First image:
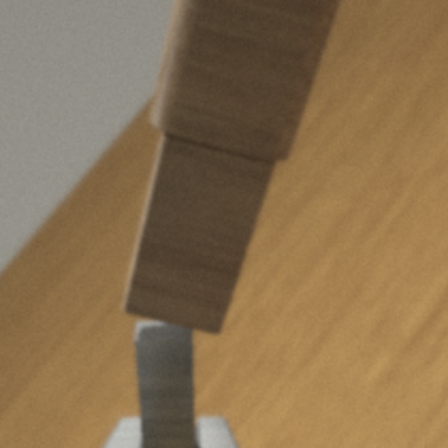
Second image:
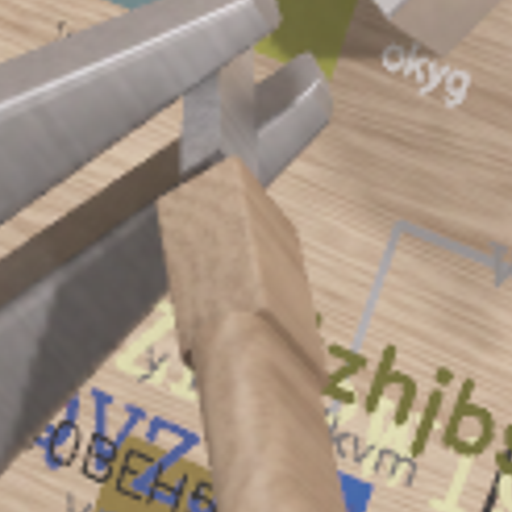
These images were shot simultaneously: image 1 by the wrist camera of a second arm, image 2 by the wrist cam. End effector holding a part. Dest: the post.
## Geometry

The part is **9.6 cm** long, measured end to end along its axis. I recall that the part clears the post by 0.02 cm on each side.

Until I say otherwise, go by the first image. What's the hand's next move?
Tilt the part's rear end 15° left and 3° farther from the camera, pivoting on its leading end. Shift the part 1 mm left. Then push it straight on.
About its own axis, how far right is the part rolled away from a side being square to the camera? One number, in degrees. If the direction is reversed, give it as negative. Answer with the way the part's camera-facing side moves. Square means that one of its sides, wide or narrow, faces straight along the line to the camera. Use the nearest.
5
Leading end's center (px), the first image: (173, 304)
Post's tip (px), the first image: (164, 330)
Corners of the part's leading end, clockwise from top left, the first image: (128, 273), (221, 296), (220, 337), (120, 314)
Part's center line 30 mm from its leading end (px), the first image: (247, 36)
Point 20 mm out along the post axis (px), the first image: (156, 162)
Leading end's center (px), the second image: (227, 216)
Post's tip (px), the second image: (220, 190)
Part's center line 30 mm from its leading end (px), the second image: (271, 449)
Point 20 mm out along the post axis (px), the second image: (221, 290)
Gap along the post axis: 3 mm
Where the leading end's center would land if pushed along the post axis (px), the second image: (227, 200)
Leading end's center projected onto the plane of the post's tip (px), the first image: (174, 330)
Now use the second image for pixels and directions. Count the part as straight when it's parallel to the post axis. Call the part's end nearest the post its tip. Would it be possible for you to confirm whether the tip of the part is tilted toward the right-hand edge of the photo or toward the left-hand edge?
It is tilted toward the left-hand edge.
